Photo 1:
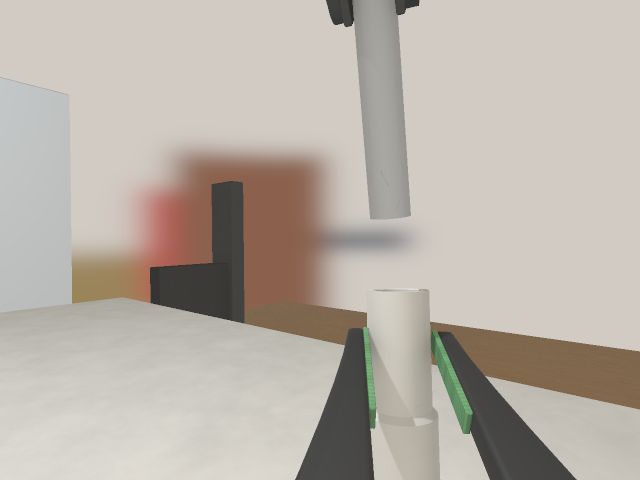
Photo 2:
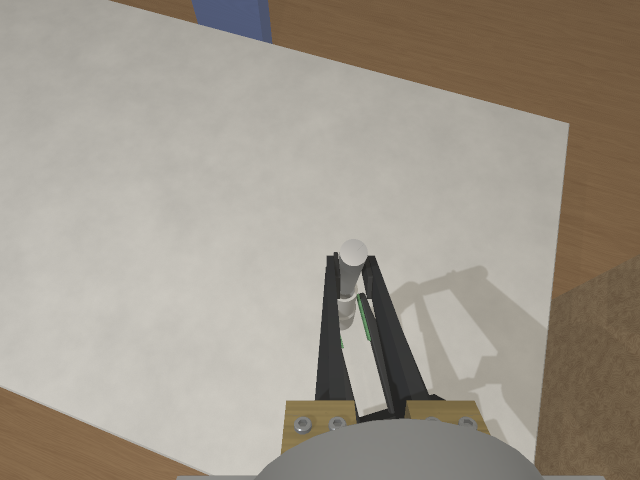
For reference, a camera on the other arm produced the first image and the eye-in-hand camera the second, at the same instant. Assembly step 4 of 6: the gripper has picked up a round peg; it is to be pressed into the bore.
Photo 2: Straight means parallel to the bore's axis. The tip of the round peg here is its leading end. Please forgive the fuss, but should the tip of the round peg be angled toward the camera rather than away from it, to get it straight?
Yes
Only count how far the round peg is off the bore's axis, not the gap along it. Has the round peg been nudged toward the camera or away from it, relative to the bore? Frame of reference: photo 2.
Toward it
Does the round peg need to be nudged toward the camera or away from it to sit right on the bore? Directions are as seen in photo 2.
Away from it
